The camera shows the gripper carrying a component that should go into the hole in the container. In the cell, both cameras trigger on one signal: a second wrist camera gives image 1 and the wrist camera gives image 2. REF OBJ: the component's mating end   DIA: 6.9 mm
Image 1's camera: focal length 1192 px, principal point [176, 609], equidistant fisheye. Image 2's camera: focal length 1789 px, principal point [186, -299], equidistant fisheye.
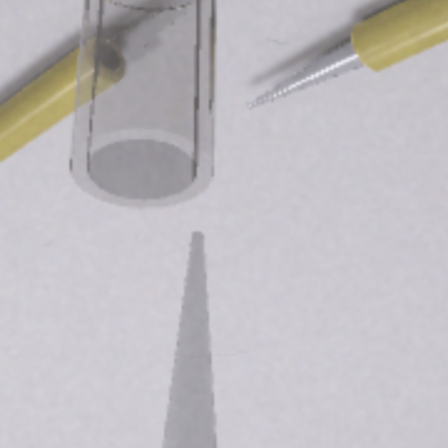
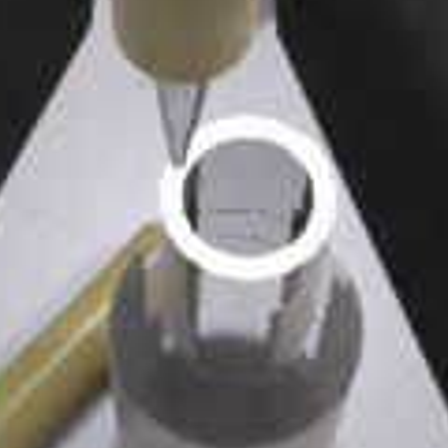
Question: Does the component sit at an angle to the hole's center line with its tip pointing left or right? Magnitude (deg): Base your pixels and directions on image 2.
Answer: left, 1 deg

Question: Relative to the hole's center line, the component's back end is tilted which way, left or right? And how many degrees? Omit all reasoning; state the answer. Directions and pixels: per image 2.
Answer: right, 1 deg

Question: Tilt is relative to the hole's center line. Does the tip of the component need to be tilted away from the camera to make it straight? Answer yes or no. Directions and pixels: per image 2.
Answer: no

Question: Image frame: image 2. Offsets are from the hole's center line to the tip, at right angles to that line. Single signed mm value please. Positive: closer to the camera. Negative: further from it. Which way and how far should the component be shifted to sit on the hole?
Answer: -1

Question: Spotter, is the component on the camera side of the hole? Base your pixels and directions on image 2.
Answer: Yes

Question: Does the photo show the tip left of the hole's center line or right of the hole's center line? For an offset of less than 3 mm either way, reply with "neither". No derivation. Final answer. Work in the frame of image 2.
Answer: left
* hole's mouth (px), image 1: [141, 170]
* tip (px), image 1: [197, 234]
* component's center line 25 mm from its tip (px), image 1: [190, 414]
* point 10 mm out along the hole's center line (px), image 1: [138, 236]
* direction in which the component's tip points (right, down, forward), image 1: [0.04, -0.96, 0.29]
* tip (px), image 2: [178, 163]
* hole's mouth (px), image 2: [248, 196]
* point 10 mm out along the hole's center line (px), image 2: [251, 158]
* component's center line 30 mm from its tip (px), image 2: [183, 42]
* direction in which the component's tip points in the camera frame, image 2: [-0.02, 0.57, 0.82]
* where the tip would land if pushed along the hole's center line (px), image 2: [178, 201]
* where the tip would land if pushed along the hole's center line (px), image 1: [199, 168]

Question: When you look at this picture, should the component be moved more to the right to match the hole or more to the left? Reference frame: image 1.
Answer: left

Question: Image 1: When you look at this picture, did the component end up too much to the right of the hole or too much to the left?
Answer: right

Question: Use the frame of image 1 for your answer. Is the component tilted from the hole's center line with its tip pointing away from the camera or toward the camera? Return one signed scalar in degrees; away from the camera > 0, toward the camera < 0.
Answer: 4

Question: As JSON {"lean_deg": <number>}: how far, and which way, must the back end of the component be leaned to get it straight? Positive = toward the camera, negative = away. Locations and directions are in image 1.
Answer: {"lean_deg": -4}
